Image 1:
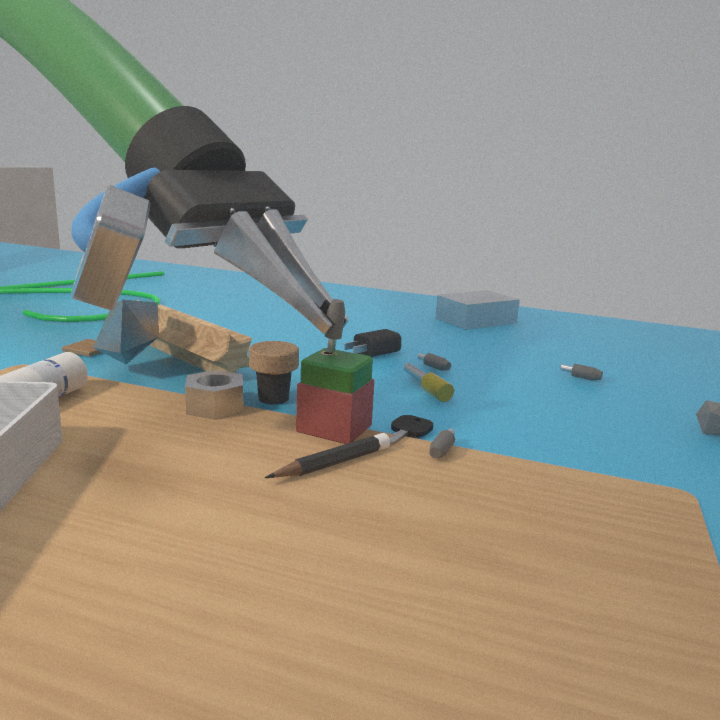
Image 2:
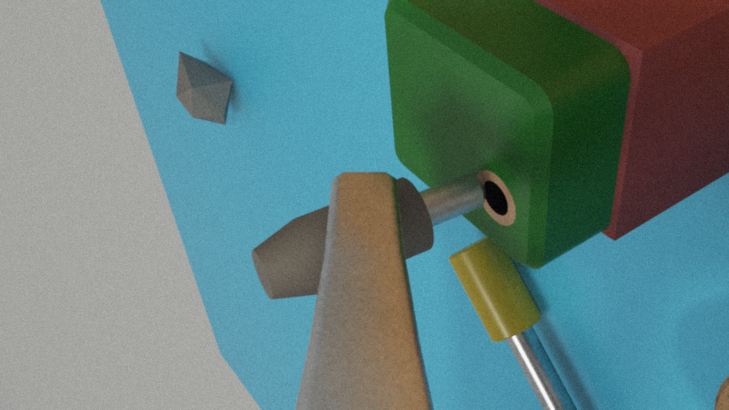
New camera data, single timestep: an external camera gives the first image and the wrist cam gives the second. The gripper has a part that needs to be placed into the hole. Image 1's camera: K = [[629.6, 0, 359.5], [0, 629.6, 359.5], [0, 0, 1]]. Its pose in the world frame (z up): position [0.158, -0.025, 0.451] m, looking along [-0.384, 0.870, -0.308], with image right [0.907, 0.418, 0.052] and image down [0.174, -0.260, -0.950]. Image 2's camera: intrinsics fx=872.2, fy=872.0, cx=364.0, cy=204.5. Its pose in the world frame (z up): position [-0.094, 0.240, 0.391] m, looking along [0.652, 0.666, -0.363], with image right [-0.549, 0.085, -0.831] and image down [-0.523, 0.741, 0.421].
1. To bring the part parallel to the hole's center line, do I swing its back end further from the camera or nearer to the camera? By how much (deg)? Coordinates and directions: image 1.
4 deg further
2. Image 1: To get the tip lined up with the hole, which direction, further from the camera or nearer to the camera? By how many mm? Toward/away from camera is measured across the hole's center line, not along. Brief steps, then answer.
Image 1: tip at (330,352), hole at (328,352)
Image 2: tip at (478,188), hole at (495,198)
Let g be the gap along the axis, d the offset away from image 1's camera, and s the offset to the right in image 1
s ≈ 1.7 mm
In image 1 it looks 0.6 mm out along the axis: 0.95 g + 0.3 d = 0.6
In image 2 it looks -2.5 mm across the axis (down is positive): 0.92 d - 0.39 s = -2.5
Solving: g = 1.3 mm, d = -2.0 mm
=> 2.0 mm further
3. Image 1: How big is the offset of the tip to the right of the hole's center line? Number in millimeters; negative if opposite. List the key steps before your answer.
Tip at (330,352), hole at (328,352)
Gap along the axis ≈ 1.3 mm
Pushed straight in, it lands at (330,354)
Its miss has a component of 2.6 px to the right
Scale that way ≈ 1.53 px/mm
Offset = 2.6 / 1.53 = 1.7 mm
=> 1.7
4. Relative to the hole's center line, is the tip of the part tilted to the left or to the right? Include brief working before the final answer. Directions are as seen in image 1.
Tip at (330,352)
30 mm back along its center line: (337,308)
If it were straight, that would be at (332,307)
The difference has a component of 4.6 px to the right
At about 1.57 px/mm, that's 4.6 / 1.57 = 2.9 mm
Its back end leans asin(2.9 / 30) = 6° that way, so its tip points to the left
=> left
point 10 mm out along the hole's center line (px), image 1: (328,338)
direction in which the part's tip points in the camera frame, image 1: [-0.15, 0.92, 0.36]
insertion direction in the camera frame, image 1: [-0.05, 0.95, 0.31]
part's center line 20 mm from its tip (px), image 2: (359,235)
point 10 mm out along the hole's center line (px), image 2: (442,226)
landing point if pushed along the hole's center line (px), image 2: (485,184)
